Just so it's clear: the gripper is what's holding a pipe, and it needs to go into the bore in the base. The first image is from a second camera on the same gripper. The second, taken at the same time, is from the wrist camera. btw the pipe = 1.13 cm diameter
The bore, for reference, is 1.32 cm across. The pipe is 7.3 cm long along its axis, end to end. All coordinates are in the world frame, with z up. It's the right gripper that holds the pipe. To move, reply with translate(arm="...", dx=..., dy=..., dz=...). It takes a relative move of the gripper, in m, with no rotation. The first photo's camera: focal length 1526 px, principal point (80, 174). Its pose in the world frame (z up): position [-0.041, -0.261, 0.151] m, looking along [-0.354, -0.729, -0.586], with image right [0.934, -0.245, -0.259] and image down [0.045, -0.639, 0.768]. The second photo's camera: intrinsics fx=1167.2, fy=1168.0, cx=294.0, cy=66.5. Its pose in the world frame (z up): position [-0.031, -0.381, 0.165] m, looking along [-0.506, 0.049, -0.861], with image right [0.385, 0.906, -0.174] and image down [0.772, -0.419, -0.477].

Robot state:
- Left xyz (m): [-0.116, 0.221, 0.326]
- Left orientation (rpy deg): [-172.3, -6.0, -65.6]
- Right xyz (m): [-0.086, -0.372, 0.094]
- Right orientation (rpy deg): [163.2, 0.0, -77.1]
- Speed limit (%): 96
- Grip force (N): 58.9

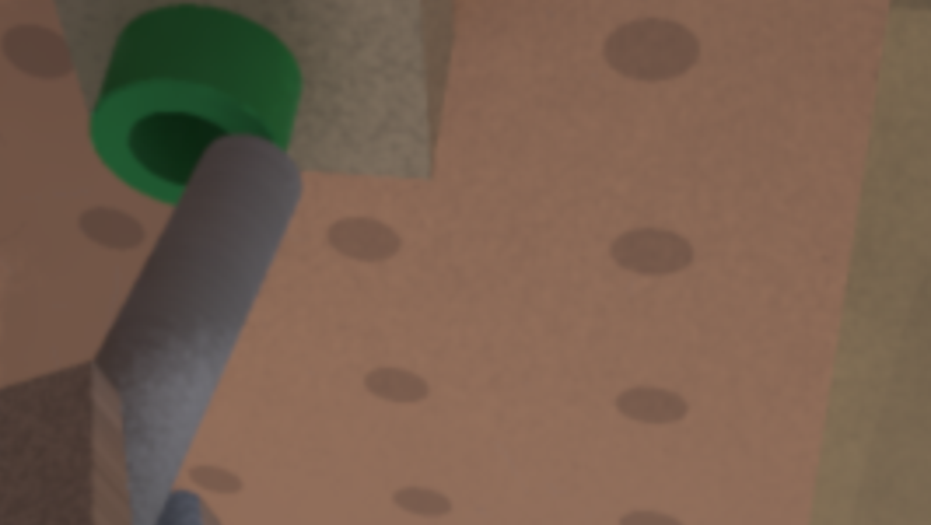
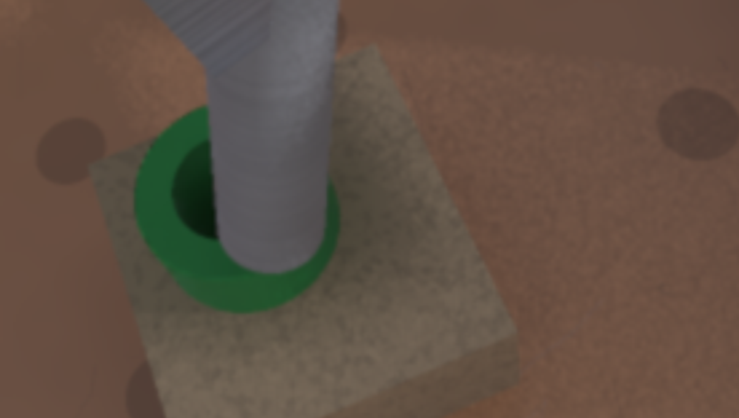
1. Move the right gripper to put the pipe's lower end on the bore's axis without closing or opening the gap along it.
translate(arm="right", dx=-0.009, dy=-0.003, dz=0.000)
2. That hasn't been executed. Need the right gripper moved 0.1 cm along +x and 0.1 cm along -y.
translate(arm="right", dx=0.001, dy=-0.001, dz=0.000)
